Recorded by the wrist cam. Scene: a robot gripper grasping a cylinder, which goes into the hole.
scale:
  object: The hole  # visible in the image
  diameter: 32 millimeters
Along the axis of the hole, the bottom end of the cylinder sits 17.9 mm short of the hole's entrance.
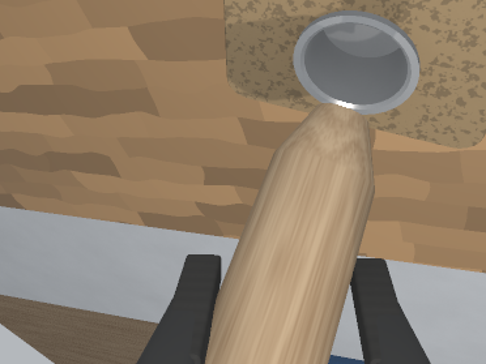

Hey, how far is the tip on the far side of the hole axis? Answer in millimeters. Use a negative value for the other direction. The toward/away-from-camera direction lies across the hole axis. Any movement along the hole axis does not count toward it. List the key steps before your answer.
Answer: Tip at (342, 116), hole at (353, 68)
Gap along the axis ≈ 17.9 mm
Pushed straight in, it lands at (351, 75)
Its miss has a component of 7.2 px to the far side
Scale that way ≈ 2.45 px/mm
Offset = 7.2 / 2.45 = 2.9 mm
Answer: 2.9
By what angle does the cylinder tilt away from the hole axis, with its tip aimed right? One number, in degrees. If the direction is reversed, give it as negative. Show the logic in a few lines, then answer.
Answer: Tip at (342, 116)
50 mm back along its center line: (276, 310)
If it were straight, that would be at (297, 300)
The difference has a component of 19.6 px left
At about 4.82 px/mm, that's 19.6 / 4.82 = 4.1 mm
Its rear end leans asin(4.1 / 50) = 5° that way, so its tip points right
Answer: 5
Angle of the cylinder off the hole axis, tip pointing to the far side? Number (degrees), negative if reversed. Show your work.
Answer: If it were straight, the cylinder would be seen about 46° from end-on
It's seen about 70° from end-on
Its rear end leans 70 - 46 = 24° to the far side, so its tip points to the near side
Answer: -24
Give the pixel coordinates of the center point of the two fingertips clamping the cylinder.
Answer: (285, 268)
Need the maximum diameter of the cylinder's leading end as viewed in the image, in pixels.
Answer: 55
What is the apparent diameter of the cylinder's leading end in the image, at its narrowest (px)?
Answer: 19
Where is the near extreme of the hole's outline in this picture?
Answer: (363, 27)
